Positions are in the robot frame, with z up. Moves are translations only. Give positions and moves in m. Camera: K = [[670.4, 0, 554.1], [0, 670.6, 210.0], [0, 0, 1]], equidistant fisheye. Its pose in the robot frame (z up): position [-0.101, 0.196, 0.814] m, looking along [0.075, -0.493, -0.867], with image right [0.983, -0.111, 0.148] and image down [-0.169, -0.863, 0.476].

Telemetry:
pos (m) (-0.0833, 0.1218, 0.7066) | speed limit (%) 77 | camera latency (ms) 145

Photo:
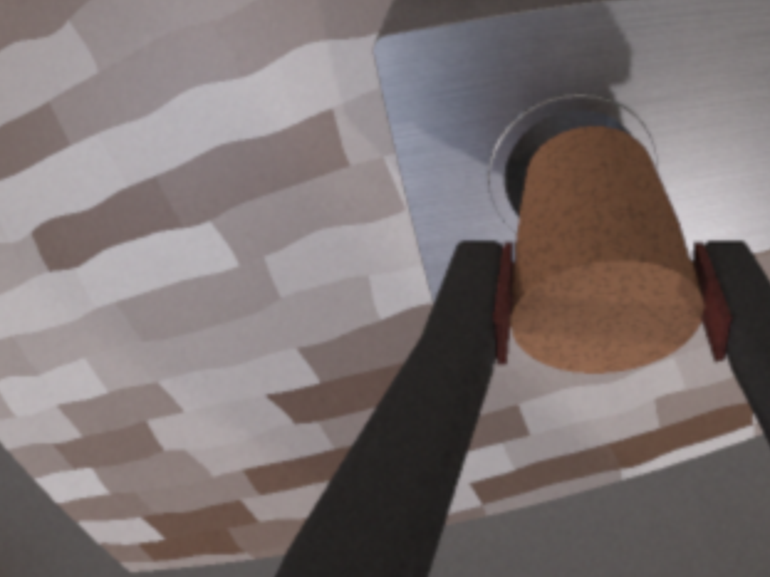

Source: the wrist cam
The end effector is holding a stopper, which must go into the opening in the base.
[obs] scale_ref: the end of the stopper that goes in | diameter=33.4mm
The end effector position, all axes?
(-0.0833, 0.1218, 0.7066)

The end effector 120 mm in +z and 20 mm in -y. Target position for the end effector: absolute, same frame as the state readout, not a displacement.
(-0.0833, 0.1018, 0.8266)
